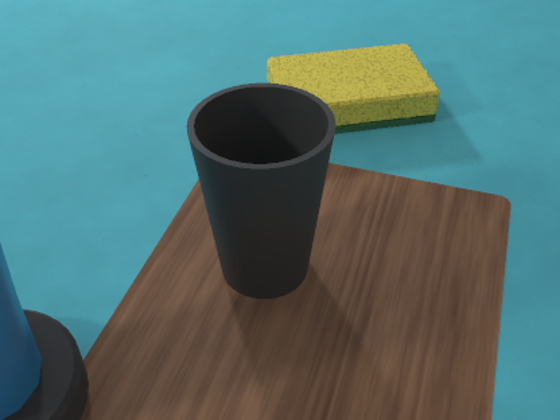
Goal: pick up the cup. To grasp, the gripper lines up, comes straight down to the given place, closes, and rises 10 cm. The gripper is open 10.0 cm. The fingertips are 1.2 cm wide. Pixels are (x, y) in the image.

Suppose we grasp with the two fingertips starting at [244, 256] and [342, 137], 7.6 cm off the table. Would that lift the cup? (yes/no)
no
